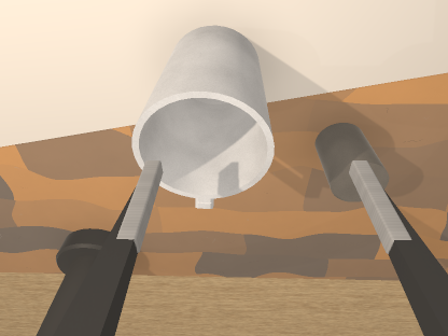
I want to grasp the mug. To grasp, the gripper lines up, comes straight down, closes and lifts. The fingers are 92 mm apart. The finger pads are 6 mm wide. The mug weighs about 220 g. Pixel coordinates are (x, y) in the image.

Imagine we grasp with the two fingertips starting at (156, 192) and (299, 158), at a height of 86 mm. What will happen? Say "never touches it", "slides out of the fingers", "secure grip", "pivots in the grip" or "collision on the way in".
slides out of the fingers
